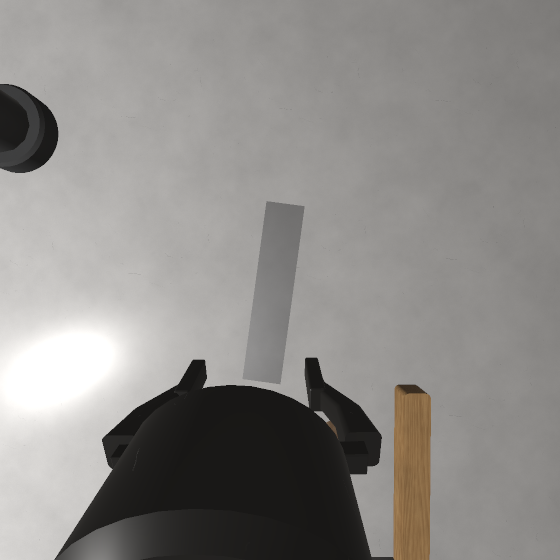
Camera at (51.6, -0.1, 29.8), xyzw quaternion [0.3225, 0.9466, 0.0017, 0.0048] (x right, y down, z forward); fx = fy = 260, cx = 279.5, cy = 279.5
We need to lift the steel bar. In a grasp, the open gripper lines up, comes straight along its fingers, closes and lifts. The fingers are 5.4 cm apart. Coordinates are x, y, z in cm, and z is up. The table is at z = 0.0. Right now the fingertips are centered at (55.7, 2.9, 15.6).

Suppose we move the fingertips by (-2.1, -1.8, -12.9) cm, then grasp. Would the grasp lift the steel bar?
No

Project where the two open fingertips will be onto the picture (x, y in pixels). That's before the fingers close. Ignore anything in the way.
(247, 299) and (299, 298)

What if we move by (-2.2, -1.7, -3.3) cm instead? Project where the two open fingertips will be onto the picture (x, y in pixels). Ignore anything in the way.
(231, 313) and (310, 311)

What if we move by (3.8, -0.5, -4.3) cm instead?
(176, 374) and (252, 373)

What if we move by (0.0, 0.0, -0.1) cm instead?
(206, 368) and (304, 366)

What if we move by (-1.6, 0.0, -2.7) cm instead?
(237, 339) and (320, 338)
